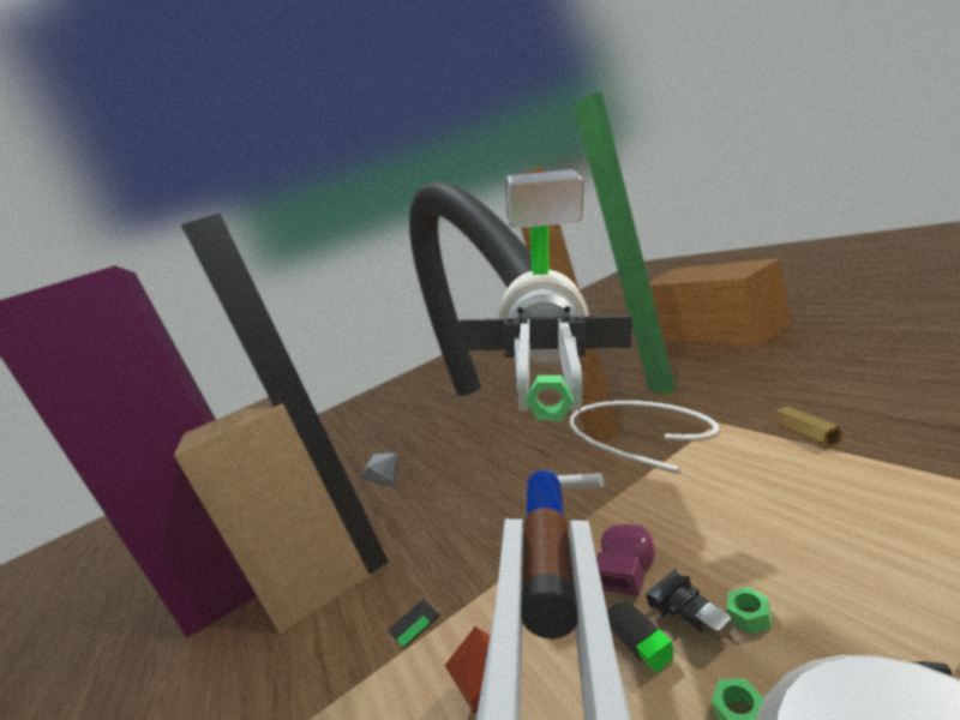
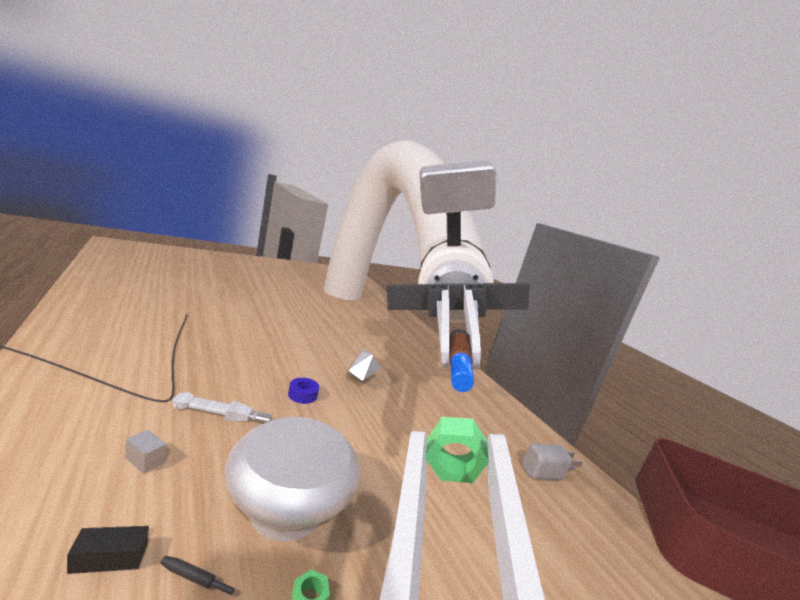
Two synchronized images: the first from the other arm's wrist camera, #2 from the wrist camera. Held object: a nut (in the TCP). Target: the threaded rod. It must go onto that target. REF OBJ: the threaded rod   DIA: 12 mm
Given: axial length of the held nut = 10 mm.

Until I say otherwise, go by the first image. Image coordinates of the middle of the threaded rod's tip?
(543, 484)
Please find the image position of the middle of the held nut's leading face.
(549, 401)
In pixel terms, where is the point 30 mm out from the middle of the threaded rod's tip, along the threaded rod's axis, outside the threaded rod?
(542, 445)
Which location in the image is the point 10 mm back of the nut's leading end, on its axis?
(549, 394)
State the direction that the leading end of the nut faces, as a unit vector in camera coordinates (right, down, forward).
[-0.16, 0.28, -0.95]
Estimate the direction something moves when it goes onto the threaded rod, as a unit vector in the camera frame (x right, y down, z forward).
[-0.11, 0.28, -0.95]
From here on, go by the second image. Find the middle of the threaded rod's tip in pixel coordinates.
(462, 382)
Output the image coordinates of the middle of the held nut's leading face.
(457, 440)
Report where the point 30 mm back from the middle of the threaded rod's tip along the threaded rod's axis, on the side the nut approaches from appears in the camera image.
(465, 416)
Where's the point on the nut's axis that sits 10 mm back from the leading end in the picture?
(456, 458)
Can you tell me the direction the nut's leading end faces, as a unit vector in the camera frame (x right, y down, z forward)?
[0.17, -0.29, 0.94]
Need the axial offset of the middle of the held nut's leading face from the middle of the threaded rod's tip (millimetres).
58.0
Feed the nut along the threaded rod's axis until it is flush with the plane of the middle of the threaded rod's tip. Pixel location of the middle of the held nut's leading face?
(454, 367)
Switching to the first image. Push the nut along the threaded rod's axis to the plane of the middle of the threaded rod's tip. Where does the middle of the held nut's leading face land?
(555, 463)
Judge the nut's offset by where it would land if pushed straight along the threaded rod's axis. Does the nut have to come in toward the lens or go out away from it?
out
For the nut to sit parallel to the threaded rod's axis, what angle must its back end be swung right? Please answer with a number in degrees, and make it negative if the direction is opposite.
-3
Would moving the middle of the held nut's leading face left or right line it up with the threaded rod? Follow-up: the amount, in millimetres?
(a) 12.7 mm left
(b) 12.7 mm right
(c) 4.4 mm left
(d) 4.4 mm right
c
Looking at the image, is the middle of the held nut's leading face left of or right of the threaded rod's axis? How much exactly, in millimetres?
4.4 mm right
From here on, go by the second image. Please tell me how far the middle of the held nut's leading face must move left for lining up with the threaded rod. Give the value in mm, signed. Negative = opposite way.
-3.6
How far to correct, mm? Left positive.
-3.6 mm
